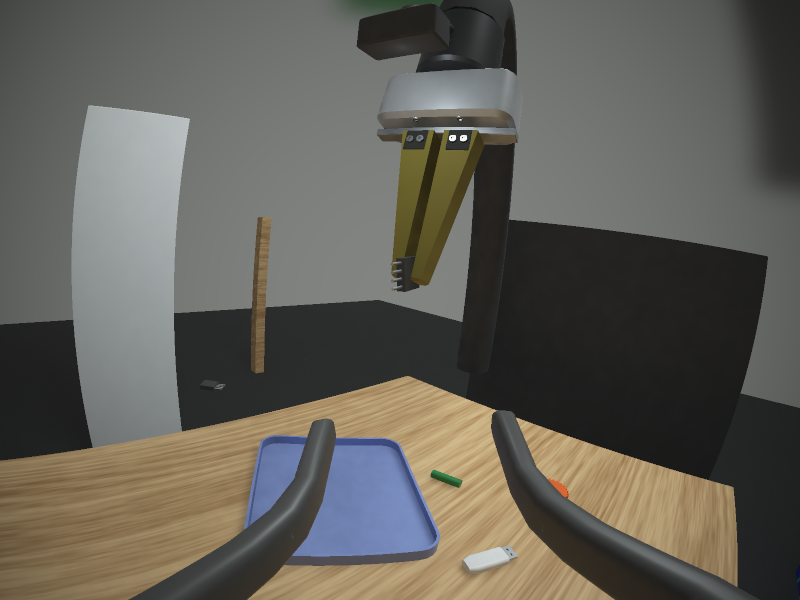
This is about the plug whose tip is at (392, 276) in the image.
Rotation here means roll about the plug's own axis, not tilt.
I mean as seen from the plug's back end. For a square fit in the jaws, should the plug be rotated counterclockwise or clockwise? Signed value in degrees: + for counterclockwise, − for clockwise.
+7
